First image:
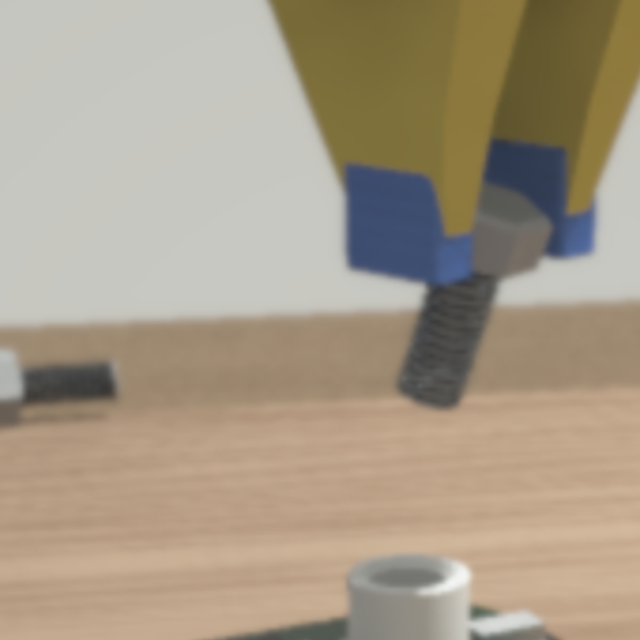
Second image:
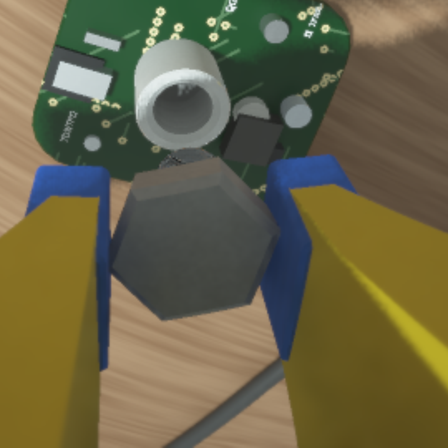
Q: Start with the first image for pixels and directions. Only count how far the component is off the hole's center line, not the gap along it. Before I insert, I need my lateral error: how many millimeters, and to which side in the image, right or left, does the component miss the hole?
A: 2.9 mm, right
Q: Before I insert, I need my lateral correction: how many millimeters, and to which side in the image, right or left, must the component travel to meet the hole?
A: 2.9 mm, left
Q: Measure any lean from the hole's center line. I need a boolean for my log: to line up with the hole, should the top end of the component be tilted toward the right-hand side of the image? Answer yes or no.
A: no
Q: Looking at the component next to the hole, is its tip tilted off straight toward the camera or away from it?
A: Its tip is tilted off away from the camera.
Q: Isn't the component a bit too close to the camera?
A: Yes
